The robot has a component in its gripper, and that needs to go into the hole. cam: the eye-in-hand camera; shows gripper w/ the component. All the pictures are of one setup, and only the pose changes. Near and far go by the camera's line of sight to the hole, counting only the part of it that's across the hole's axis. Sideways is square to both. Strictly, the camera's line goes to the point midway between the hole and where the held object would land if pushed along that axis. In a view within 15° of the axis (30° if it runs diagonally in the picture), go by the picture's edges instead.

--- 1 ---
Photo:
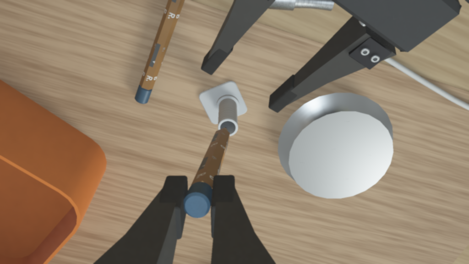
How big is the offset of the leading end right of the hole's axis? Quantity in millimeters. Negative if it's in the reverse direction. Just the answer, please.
-1.7
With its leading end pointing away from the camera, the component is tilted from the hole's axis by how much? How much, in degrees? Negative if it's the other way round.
15.8
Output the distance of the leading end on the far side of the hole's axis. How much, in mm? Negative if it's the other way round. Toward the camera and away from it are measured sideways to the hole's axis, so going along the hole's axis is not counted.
-2.1
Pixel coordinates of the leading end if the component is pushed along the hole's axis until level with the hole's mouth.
(225, 125)
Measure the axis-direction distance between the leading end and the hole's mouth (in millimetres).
4.1

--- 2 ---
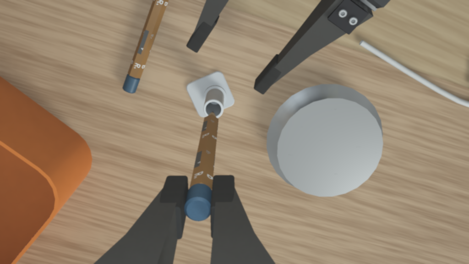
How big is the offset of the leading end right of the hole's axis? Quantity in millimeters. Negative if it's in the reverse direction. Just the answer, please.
-0.3
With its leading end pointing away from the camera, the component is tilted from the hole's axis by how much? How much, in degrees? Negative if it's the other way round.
0.0
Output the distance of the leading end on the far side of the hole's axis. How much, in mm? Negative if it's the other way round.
0.1
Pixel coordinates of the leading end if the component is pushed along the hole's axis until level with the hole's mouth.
(213, 109)
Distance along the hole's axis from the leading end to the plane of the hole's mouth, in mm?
Unclear at this size: probably 0 to 24 mm. A closer look would settle it.

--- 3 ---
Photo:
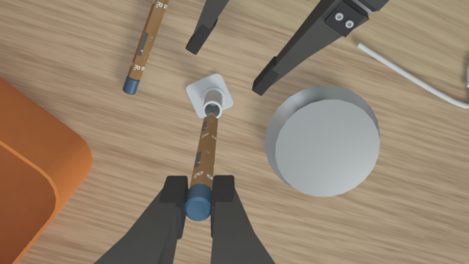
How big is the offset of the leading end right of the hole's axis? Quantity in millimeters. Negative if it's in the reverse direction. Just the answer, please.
0.1
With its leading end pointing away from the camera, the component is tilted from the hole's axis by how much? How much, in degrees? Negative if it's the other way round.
0.0
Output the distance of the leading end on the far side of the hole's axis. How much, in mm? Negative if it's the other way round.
-1.9
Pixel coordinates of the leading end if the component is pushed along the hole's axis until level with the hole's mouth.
(212, 108)
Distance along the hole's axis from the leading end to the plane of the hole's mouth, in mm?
Unclear at this size: probably 0 to 27 mm. A closer look would settle it.

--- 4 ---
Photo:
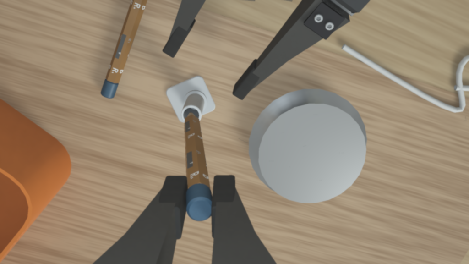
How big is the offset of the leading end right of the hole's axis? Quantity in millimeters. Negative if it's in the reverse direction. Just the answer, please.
-0.9
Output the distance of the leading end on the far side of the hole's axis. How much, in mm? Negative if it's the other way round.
-2.2
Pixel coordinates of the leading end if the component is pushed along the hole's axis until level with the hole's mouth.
(190, 112)
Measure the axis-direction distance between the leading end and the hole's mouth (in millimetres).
1.1

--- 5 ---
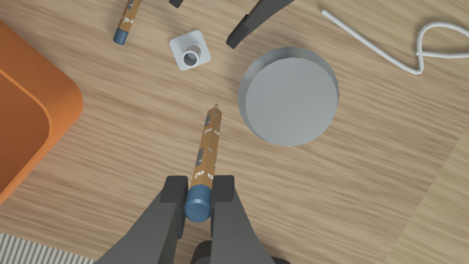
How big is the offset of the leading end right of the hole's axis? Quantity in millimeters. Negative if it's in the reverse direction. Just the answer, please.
23.7
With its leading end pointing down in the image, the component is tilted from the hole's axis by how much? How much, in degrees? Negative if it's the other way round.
-1.9
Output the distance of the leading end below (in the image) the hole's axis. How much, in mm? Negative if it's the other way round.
20.1
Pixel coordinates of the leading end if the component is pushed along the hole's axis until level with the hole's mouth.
(218, 82)
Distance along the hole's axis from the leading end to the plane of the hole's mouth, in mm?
Unclear from nearly end-on: probably 50 to 86 mm. A look from the side would settle it.

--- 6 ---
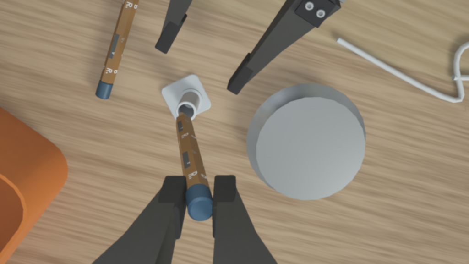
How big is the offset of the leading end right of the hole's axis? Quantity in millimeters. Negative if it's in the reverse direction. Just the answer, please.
-3.0
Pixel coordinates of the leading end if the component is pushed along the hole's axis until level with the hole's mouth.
(181, 111)
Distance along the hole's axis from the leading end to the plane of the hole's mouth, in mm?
Unclear at this size: probably 0 to 16 mm. A closer look would settle it.

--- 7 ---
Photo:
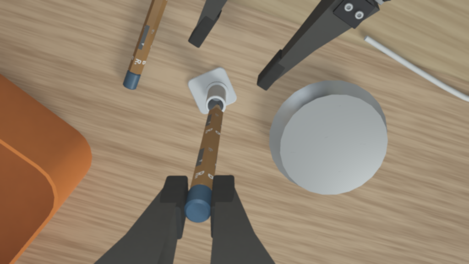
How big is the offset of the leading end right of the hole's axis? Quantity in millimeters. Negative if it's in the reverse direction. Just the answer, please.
1.5
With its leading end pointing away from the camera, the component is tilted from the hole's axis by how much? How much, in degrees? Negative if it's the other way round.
-2.9
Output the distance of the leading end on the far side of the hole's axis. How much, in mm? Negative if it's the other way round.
-2.2
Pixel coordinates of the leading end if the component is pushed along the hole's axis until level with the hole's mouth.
(217, 103)
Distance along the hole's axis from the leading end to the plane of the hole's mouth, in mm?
Unclear at this size: probably 0 to 19 mm. A closer look would settle it.

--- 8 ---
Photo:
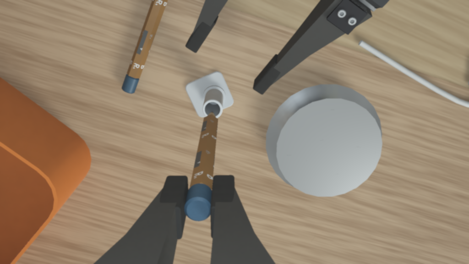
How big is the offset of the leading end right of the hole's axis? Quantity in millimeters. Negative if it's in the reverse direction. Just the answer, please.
0.0
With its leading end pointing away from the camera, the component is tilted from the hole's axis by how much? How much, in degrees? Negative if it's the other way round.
0.0
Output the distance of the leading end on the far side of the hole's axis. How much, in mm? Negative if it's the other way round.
0.0
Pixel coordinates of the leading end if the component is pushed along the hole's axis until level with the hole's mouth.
(212, 109)
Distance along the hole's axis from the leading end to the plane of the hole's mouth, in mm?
Unclear at this size: probably 0 to 23 mm. A closer look would settle it.
